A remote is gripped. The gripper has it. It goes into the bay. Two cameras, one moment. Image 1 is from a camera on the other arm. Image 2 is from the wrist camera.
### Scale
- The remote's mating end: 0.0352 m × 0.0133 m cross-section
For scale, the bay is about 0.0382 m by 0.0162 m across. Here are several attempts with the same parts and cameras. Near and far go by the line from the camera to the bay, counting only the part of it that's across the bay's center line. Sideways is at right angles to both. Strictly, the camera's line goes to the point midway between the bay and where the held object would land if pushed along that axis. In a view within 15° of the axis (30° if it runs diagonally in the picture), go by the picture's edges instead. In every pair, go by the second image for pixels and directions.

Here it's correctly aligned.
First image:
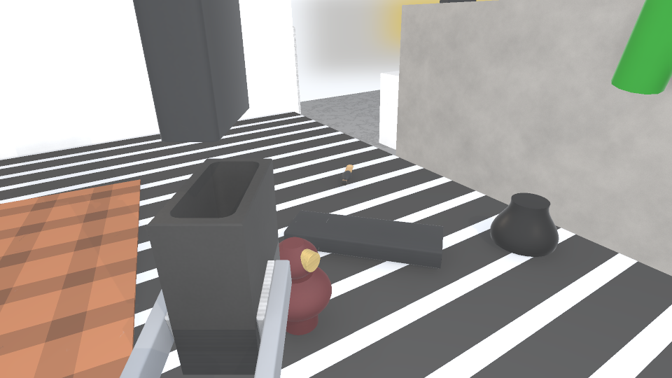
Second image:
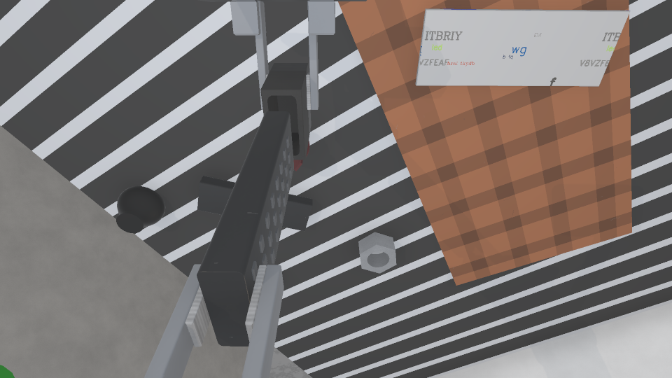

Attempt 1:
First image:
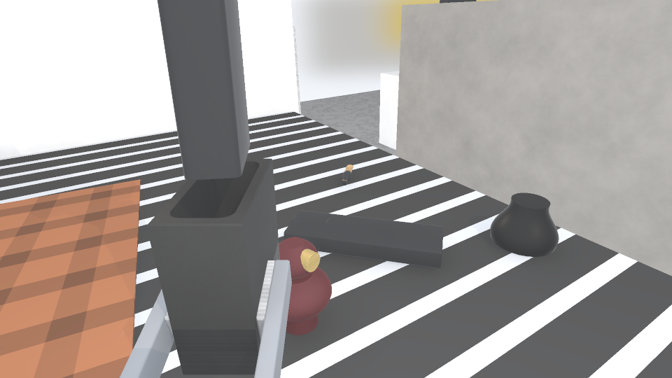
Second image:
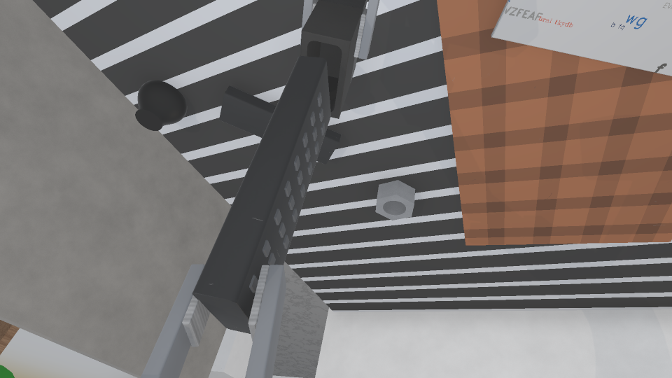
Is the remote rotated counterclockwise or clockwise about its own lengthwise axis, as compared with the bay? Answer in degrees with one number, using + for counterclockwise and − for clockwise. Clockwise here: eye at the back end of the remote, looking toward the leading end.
+9

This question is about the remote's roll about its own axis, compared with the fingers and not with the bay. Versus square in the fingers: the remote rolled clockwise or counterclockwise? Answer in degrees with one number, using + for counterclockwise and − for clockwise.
+2

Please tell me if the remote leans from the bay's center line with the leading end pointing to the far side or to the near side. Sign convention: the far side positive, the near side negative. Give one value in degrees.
-4
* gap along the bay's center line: 7.6 mm

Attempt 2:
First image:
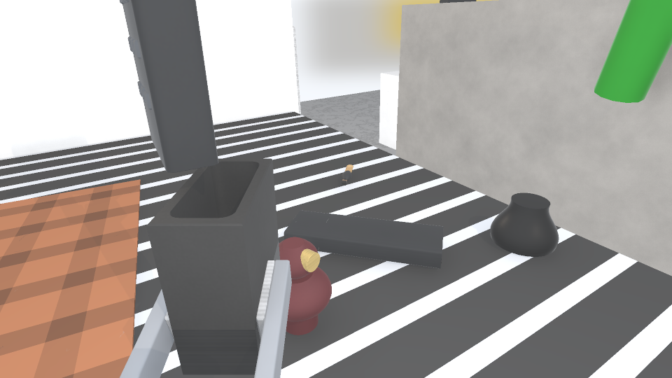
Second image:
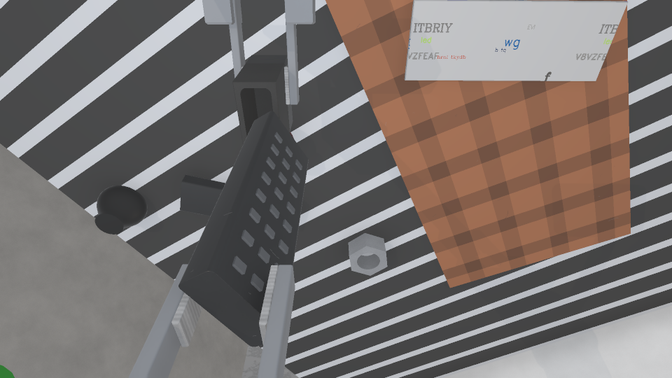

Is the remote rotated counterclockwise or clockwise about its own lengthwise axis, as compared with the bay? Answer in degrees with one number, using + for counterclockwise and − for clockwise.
+30

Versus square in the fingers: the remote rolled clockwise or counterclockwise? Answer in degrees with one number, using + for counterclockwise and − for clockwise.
+30

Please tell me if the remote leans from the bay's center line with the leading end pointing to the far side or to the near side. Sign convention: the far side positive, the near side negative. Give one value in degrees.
0

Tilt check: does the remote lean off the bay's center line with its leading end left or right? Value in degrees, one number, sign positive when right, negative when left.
0
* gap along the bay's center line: 7.8 mm

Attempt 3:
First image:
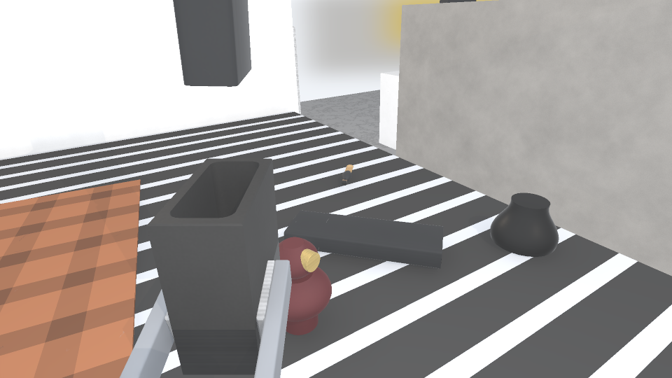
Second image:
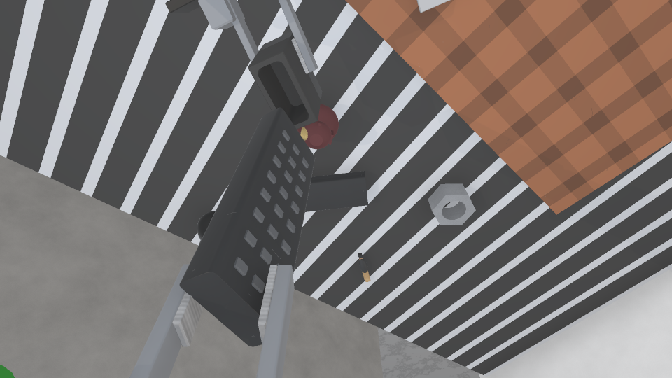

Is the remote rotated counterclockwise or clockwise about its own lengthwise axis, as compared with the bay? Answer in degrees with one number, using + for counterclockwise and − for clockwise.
+6

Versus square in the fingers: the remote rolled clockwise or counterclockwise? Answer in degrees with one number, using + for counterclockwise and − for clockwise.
+29

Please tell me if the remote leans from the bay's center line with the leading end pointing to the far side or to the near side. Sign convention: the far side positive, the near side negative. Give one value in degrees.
-1

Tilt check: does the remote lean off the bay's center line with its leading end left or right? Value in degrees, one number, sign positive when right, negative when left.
+1
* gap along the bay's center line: 28.2 mm

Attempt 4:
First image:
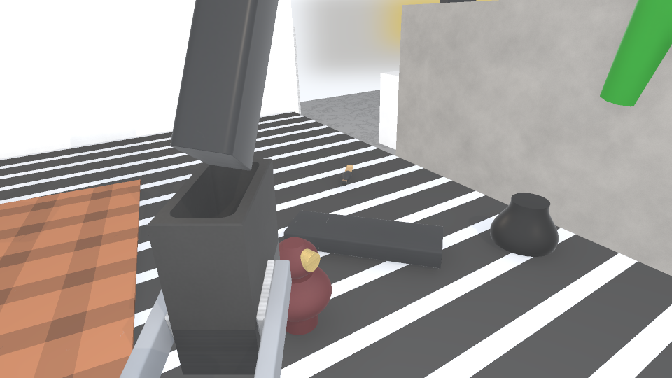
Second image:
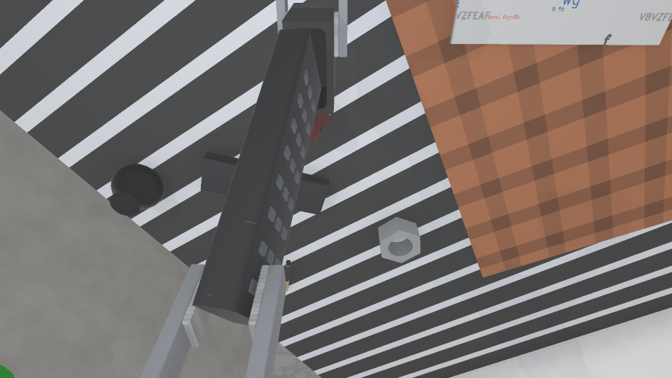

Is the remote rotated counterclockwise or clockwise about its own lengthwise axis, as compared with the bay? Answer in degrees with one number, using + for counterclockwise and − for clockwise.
+4

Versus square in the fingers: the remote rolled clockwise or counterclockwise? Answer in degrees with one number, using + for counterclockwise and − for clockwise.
+6

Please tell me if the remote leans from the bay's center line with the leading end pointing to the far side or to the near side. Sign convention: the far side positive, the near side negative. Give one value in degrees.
-30
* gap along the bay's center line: 10.1 mm
